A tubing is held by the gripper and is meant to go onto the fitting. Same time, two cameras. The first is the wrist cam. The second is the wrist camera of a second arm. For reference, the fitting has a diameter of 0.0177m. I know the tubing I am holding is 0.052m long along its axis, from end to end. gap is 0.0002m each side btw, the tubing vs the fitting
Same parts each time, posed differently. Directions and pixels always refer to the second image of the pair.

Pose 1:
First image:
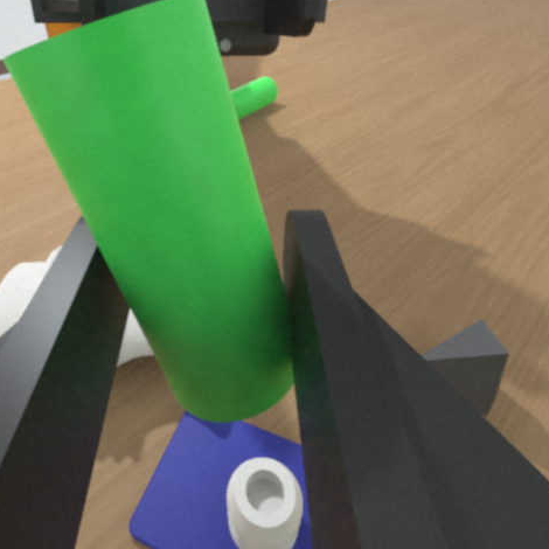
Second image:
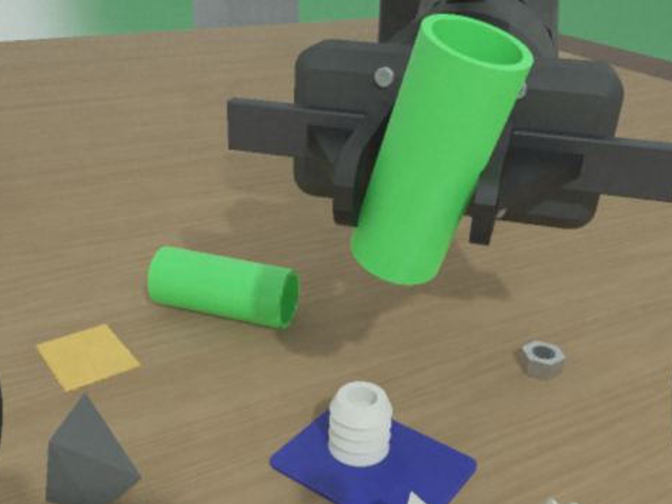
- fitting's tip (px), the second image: (361, 396)
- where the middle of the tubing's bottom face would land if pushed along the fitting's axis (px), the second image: (381, 406)

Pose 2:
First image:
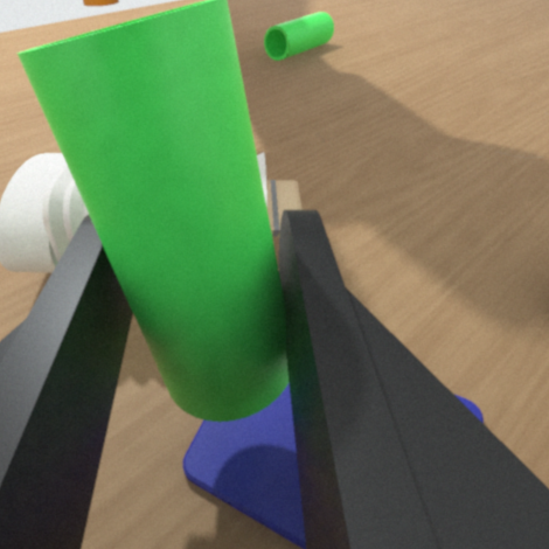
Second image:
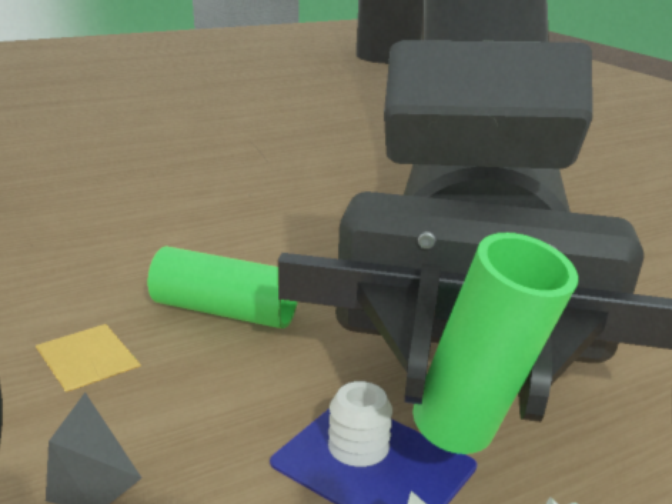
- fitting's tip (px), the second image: (361, 396)
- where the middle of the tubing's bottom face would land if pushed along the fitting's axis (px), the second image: (452, 428)

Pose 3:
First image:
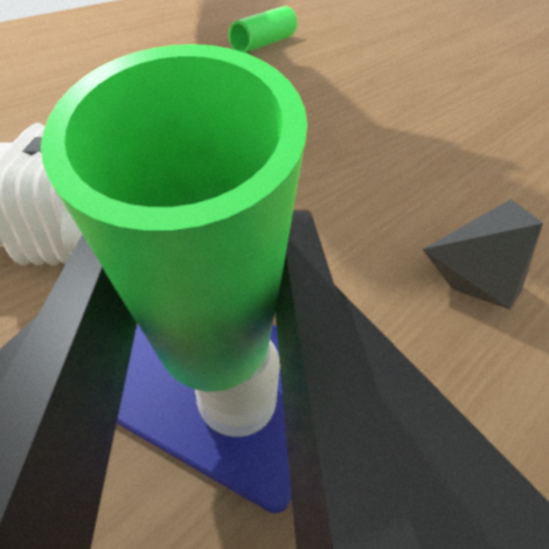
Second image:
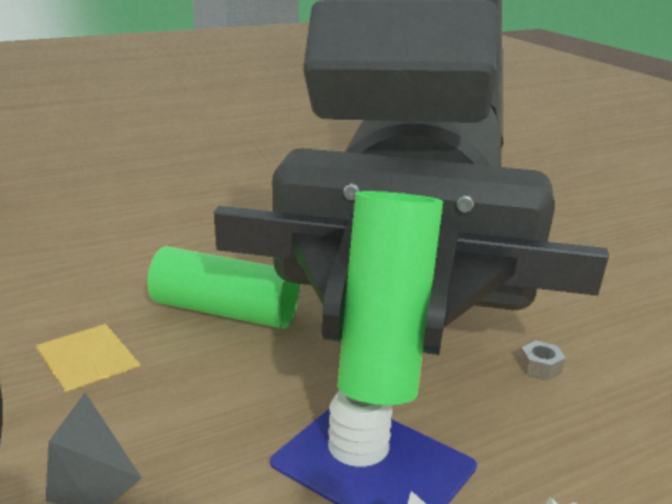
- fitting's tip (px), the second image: (361, 396)
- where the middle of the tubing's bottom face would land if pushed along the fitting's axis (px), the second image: (376, 401)
